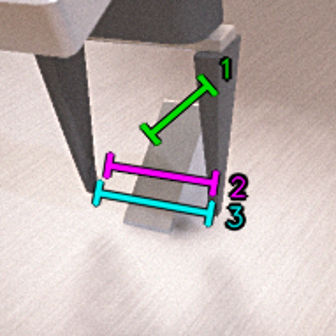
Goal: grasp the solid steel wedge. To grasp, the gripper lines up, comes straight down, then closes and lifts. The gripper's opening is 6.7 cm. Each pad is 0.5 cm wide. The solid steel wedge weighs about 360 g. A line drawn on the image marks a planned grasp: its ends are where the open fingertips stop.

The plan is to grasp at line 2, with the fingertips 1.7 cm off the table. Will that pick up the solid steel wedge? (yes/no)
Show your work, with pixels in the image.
Open fingertips: [108, 165] and [214, 183]
Way in: clear.
The fingers overlap it by 1.2 cm from their tips.
Width at the pads: 2.8 cm
Once gripped, the pads press on it about 5° from head-on.
Weight: about 360 g
Center of mass: [175, 168], 0.8 cm horizontally from the middle of where it's gripped
The pads can hold that.
Answer: yes
